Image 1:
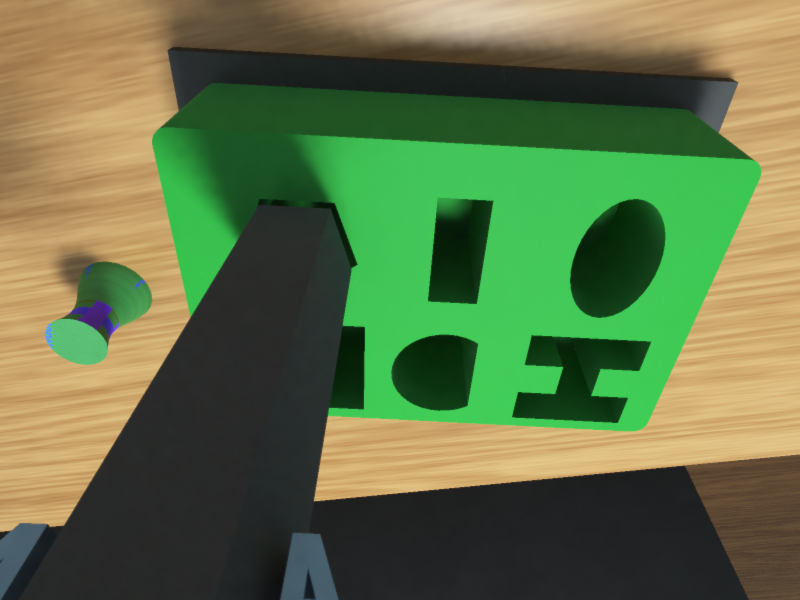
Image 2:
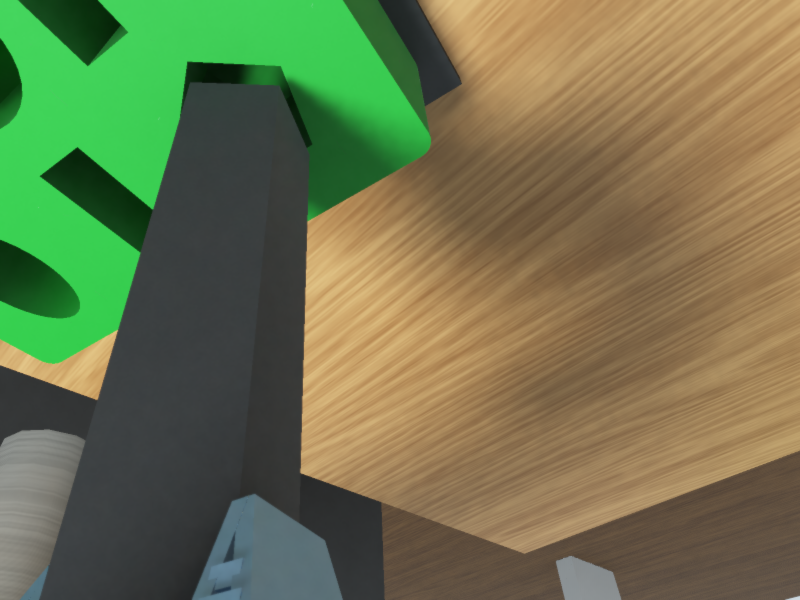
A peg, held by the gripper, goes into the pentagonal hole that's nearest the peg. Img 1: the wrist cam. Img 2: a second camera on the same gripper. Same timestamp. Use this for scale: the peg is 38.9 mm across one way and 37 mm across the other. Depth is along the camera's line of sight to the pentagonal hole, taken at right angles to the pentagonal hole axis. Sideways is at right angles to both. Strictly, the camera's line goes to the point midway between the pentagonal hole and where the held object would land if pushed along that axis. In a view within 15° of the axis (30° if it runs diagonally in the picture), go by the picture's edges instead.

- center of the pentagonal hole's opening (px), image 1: (300, 245)
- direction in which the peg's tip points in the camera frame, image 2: [-0.09, -0.77, 0.63]
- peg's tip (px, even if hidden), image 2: (243, 133)
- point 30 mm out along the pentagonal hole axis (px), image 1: (283, 293)
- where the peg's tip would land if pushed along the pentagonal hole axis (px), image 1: (299, 242)

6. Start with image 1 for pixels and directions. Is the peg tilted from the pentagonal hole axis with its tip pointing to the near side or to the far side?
far side
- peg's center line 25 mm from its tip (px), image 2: (235, 186)
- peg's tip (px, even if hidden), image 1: (297, 249)

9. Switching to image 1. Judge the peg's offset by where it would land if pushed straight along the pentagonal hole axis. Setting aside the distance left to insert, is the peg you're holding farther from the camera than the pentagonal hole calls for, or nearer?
Nearer

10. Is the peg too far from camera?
No
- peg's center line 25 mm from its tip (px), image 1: (284, 283)

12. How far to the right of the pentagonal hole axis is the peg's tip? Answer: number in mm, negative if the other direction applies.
-0.5
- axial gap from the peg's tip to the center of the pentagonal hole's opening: 4.9 mm
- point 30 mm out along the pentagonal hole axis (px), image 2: (226, 176)
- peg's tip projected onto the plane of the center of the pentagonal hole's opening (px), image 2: (245, 125)
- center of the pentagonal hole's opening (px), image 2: (242, 122)
